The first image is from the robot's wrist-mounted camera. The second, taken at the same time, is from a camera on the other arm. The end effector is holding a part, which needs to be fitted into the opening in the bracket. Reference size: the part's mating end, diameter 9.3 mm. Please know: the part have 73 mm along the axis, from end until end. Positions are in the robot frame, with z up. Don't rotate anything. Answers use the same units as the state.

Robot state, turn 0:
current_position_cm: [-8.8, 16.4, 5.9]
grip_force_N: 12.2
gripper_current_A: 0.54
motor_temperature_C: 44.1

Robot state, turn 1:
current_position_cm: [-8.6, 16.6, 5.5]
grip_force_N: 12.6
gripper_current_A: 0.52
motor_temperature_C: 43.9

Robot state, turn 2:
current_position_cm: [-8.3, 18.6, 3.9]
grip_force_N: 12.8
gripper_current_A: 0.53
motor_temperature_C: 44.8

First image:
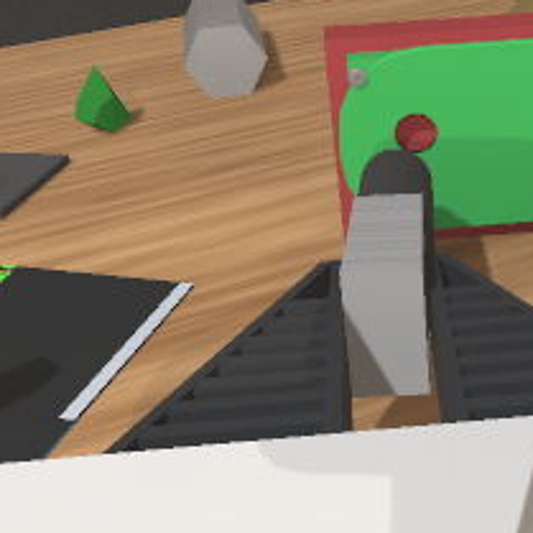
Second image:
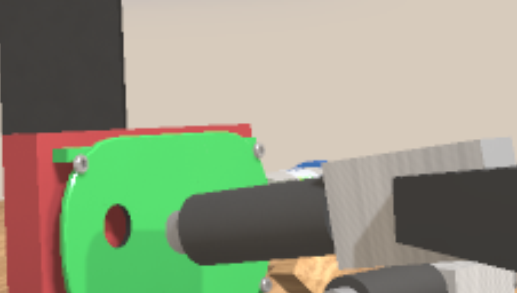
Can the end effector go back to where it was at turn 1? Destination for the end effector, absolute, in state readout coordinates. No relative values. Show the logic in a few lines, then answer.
Now at [-8.3, 18.6, 3.9]
Move by [-0.3, -2.0, 1.6]
x: -8.3 - 0.3 = -8.6
y: 18.6 - 2.0 = 16.6
z: 3.9 + 1.6 = 5.5
=> [-8.6, 16.6, 5.5]
